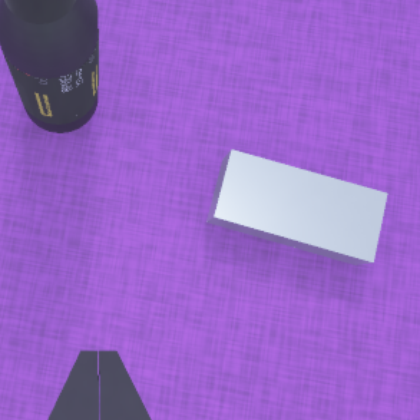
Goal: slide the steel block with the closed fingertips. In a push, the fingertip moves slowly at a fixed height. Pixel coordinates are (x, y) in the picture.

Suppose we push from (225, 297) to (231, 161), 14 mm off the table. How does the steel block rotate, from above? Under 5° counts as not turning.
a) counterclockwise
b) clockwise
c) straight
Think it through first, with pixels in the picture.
In the picture, it goes mostly up.
The center of mass is at (294, 208).
The push's line passes left of the center of mass.
Pushing up, left of the center of mass, turns it clockwise.
Answer: b
